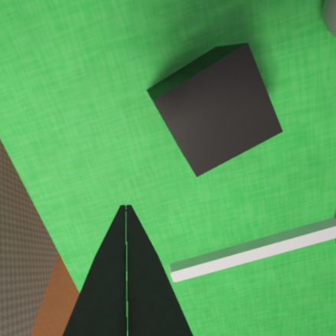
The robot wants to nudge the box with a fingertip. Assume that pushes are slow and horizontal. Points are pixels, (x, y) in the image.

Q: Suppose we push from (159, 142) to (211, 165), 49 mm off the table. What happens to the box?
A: It slides, and turns counterclockwise by about 25° (seen from above).
